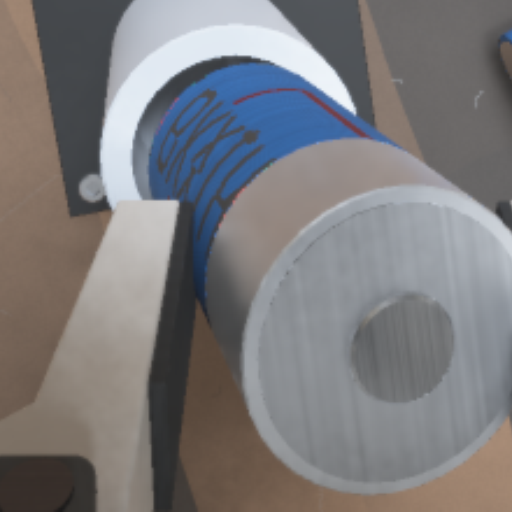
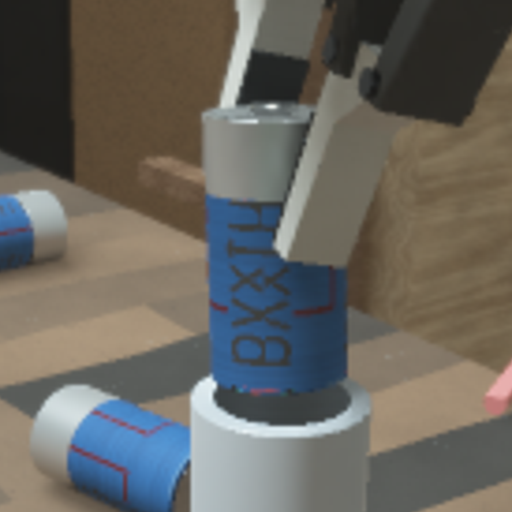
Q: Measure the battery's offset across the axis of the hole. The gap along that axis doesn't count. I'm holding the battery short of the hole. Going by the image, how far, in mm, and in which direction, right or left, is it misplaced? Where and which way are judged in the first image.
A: 2 mm, right

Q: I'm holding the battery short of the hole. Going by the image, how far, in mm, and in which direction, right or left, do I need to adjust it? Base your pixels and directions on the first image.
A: 2 mm, left

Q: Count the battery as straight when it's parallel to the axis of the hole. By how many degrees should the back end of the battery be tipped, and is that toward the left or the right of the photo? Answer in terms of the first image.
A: 7.2°, toward the left.
